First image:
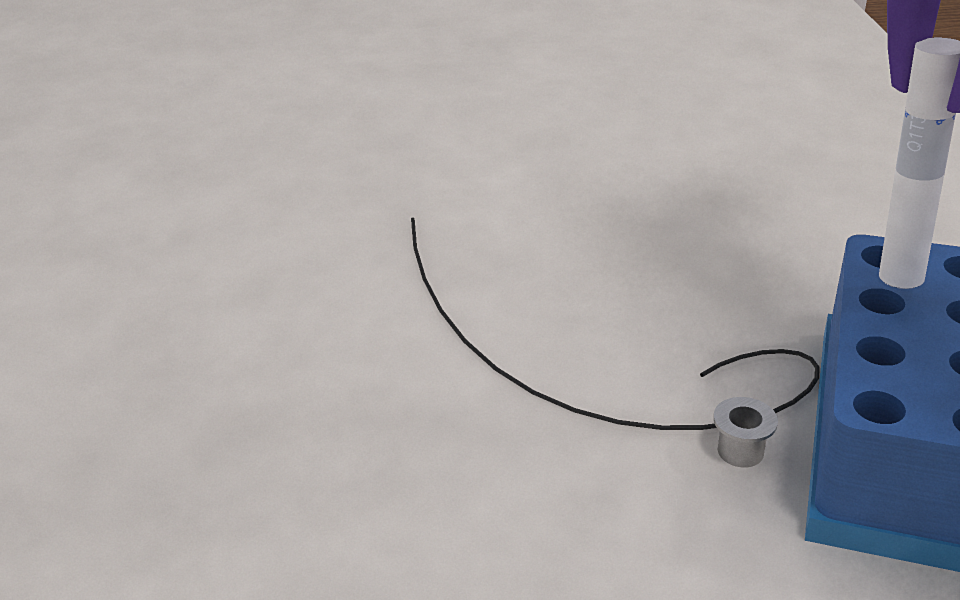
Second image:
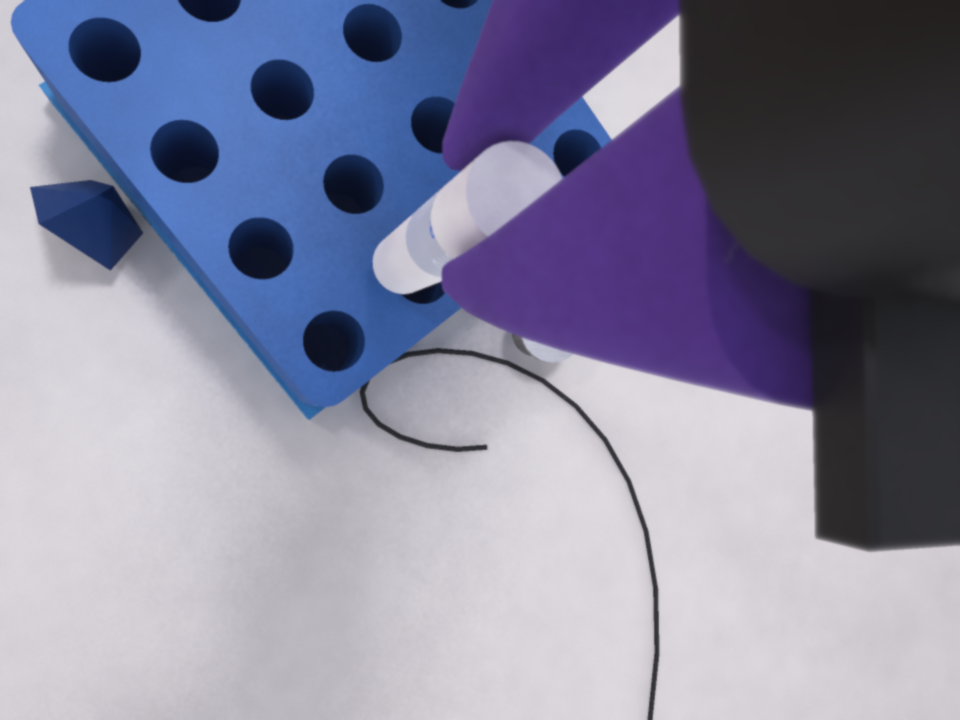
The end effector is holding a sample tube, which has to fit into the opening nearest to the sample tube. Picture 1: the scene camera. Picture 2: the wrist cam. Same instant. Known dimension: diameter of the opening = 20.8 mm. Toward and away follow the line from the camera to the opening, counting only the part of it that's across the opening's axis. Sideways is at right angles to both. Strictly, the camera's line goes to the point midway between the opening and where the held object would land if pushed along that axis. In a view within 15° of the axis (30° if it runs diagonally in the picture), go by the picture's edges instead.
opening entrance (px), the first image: (881, 301)
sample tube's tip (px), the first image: (901, 278)
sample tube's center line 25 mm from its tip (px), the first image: (909, 231)
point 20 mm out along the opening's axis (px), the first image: (889, 265)
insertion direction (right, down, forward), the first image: [0.04, 0.81, 0.59]
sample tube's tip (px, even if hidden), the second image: (402, 264)
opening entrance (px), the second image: (422, 274)
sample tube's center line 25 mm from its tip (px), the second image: (418, 254)
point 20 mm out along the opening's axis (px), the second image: (435, 264)
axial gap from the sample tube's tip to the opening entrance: 10.0 mm
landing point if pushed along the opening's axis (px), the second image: (396, 269)
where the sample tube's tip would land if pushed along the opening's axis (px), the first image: (897, 295)
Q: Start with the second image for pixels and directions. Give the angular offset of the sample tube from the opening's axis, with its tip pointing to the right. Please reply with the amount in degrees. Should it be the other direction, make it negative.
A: 0
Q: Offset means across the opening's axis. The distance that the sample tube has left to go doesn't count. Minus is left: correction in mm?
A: 9.0 mm
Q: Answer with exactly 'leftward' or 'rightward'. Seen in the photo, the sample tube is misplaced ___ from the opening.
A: leftward
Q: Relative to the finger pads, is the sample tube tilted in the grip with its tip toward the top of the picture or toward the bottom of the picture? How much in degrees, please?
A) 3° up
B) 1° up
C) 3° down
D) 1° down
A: A
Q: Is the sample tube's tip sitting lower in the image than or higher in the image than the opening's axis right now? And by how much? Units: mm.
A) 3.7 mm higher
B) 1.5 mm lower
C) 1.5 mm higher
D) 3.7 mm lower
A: C
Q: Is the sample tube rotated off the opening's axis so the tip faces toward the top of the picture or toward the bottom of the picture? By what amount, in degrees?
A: 3° up
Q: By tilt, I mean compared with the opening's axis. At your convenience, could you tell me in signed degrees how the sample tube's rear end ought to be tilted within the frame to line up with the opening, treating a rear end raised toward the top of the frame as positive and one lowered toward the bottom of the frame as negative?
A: +3°
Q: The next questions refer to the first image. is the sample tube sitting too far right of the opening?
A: yes
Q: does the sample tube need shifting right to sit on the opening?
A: no
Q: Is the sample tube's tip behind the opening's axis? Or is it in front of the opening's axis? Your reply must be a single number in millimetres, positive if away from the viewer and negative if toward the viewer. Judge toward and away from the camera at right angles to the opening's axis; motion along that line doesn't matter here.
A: 6.8
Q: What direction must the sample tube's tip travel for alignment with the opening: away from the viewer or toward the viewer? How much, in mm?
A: 6.8 mm toward
